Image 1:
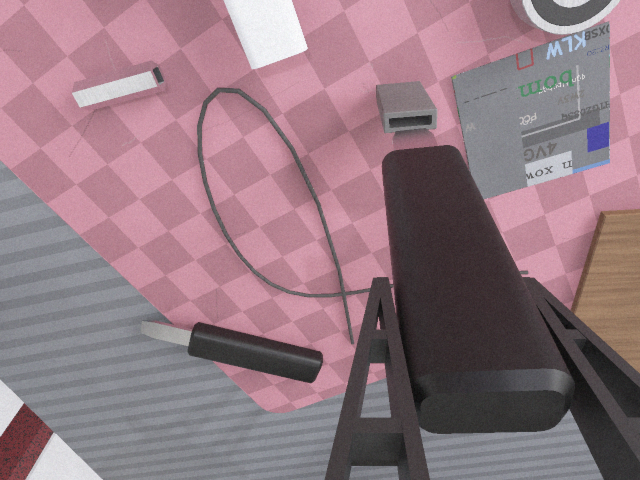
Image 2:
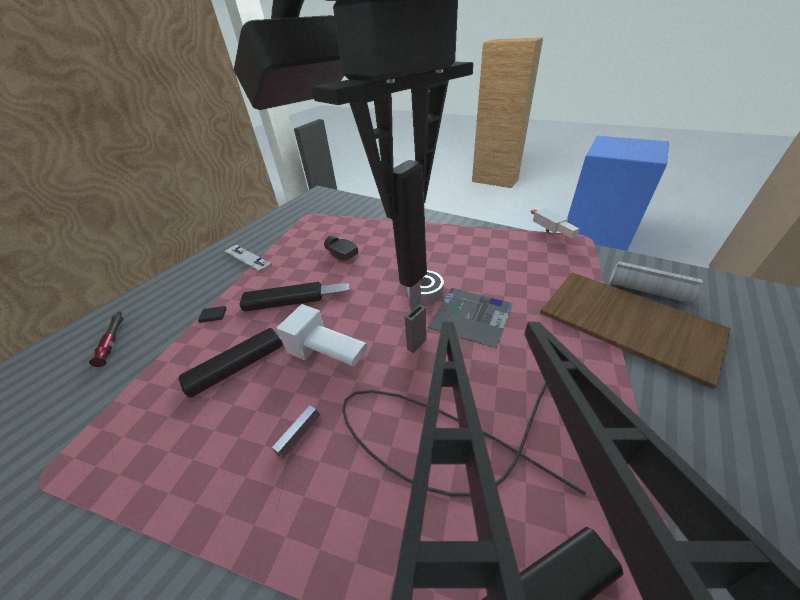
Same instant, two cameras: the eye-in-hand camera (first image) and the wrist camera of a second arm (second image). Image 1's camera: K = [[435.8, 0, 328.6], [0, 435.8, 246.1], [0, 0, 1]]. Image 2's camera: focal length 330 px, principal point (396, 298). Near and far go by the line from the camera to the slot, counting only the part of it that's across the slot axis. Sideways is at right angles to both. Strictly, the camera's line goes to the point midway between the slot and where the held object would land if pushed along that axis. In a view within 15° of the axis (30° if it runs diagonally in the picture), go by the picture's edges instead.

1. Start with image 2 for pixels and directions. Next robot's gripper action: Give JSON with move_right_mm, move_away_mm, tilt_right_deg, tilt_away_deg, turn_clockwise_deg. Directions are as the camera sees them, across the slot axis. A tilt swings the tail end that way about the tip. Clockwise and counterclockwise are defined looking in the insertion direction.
{"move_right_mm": -0.6, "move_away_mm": 1.5, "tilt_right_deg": 1, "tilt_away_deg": 2, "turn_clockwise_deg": 2}
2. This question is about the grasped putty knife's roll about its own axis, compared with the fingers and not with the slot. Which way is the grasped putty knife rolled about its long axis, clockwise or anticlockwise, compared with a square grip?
Anticlockwise
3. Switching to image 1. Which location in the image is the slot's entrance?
(410, 121)
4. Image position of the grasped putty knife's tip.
(410, 130)
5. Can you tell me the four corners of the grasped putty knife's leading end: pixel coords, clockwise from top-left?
(395, 131), (425, 128), (425, 130), (395, 133)
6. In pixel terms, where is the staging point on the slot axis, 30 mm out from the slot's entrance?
(422, 151)
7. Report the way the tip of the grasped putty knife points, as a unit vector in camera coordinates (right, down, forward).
[0.06, -0.56, 0.83]
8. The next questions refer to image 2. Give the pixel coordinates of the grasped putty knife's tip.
(415, 307)
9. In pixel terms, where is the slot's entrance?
(415, 312)
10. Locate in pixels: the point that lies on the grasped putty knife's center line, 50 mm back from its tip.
(411, 259)
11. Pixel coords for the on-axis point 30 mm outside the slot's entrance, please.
(414, 284)
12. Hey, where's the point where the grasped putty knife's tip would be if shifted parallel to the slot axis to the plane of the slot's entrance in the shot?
(415, 313)
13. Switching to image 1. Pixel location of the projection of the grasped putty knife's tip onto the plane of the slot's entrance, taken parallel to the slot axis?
(408, 125)
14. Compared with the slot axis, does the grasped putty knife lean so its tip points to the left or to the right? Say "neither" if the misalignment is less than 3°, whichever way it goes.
neither
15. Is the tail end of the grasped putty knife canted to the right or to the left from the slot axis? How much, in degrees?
Left, 2°
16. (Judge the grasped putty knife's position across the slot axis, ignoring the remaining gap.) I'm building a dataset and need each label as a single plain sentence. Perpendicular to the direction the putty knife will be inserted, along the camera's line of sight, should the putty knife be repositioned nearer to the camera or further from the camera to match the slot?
It should be repositioned nearer to the camera.
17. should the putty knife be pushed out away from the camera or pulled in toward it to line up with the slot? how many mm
pulled in toward the camera, 1 mm
